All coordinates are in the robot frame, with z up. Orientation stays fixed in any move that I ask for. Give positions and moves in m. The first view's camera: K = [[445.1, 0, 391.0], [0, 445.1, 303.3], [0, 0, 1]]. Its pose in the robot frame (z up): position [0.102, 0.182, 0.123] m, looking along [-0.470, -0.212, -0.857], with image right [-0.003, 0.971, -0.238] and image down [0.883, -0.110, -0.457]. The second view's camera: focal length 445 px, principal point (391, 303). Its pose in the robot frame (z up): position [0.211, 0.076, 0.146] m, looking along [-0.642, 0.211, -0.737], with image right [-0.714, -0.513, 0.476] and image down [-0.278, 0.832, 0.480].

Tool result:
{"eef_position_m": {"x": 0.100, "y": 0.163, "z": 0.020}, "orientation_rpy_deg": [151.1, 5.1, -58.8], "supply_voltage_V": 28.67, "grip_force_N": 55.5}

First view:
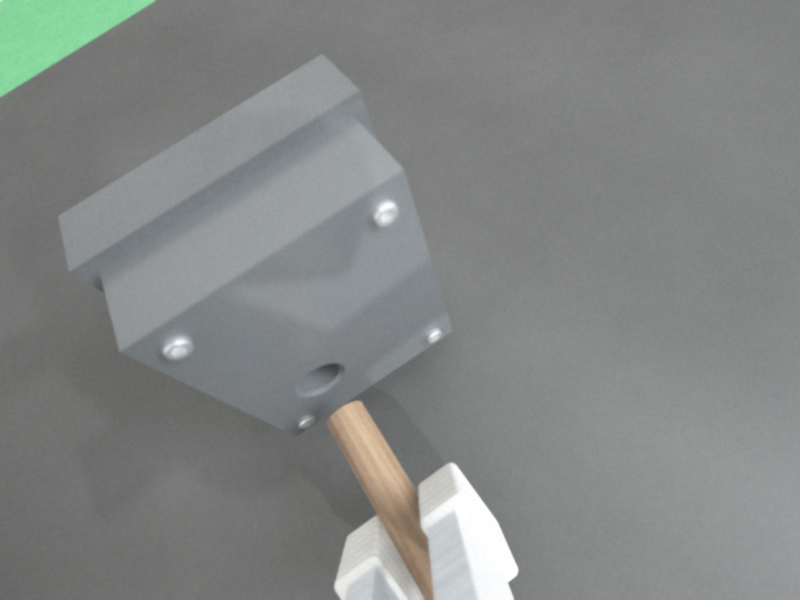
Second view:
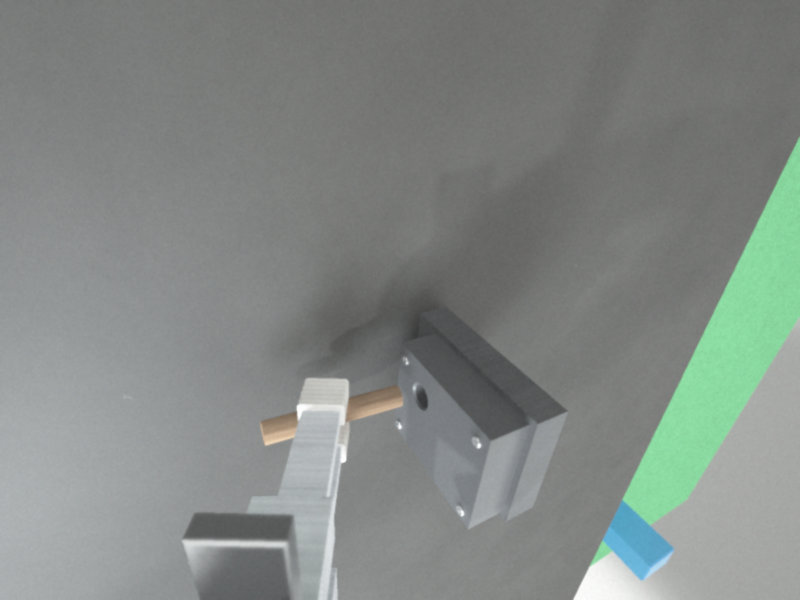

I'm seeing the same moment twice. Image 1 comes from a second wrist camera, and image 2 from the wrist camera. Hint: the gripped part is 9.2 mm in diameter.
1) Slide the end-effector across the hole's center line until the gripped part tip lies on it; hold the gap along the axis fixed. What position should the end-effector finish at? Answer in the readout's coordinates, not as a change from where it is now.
{"x": 0.100, "y": 0.163, "z": 0.025}
